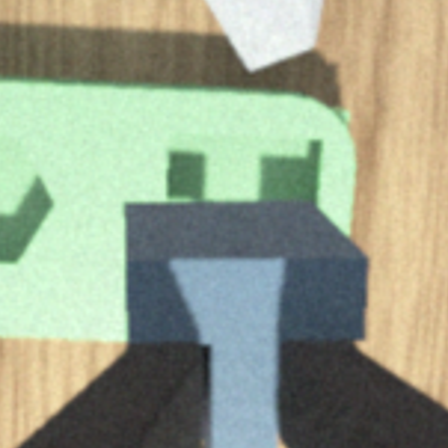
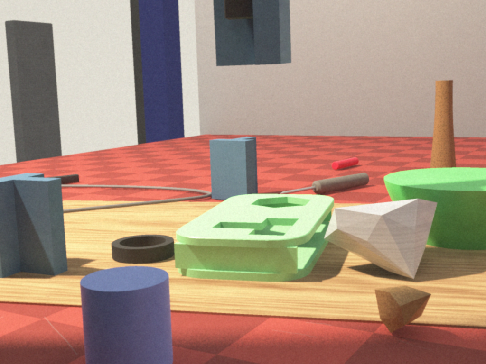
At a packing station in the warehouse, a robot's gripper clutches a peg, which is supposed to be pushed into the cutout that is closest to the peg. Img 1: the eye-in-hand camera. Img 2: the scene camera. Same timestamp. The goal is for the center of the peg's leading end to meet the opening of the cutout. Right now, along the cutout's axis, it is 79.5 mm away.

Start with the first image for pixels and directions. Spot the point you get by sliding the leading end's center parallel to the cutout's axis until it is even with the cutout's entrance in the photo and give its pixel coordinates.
(202, 213)
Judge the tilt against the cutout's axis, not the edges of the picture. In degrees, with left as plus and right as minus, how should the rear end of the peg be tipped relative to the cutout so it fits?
+2°
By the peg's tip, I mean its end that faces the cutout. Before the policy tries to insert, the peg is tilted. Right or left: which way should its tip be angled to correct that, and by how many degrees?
Right, 2 degrees
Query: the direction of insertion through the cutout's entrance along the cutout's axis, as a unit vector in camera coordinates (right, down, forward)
[-0.02, -0.24, 0.97]
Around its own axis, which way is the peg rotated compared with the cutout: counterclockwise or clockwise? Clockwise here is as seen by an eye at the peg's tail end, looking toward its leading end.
counterclockwise
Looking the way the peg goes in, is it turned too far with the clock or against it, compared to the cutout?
Against it
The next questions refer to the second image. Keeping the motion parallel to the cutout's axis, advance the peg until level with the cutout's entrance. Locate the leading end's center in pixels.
(256, 221)
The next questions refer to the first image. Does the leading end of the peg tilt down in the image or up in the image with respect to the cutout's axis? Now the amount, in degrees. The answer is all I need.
0°
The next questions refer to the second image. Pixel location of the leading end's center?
(252, 64)
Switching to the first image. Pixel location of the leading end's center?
(217, 292)
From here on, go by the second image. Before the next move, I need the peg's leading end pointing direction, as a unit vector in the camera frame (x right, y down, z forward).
[0.04, 0.98, 0.18]
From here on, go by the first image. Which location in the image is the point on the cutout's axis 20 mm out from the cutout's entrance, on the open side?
(247, 227)
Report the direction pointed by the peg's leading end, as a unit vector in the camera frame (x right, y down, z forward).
[-0.05, -0.25, 0.97]
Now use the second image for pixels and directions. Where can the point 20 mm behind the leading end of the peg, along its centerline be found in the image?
(250, 23)
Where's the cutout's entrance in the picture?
(253, 225)
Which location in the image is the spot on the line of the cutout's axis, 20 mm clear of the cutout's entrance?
(252, 186)
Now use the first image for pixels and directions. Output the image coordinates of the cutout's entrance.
(241, 212)
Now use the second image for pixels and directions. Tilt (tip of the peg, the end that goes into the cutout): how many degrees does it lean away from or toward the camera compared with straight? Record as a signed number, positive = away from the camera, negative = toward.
2°
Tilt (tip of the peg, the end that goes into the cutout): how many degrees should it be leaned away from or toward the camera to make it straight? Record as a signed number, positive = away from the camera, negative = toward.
-2°
